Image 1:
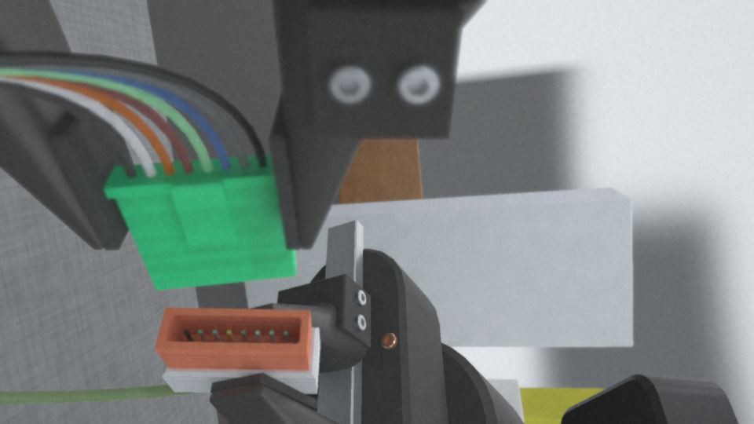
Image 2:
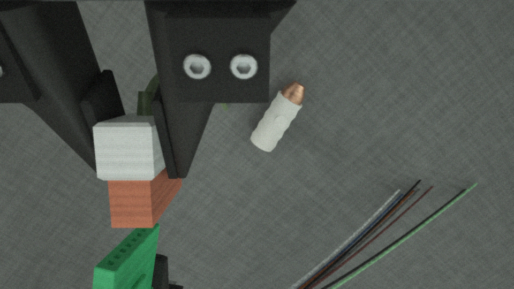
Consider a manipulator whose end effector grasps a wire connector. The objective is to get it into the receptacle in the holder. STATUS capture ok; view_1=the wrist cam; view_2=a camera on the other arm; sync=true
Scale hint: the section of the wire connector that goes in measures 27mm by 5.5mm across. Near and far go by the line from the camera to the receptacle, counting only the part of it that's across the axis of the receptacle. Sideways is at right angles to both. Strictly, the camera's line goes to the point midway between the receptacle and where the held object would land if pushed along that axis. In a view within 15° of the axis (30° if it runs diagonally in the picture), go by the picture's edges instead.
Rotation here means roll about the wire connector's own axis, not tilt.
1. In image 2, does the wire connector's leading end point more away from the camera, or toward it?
toward
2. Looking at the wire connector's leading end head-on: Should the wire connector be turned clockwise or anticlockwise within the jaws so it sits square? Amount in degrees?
8° anticlockwise
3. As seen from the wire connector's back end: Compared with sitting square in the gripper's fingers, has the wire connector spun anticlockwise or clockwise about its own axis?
anticlockwise
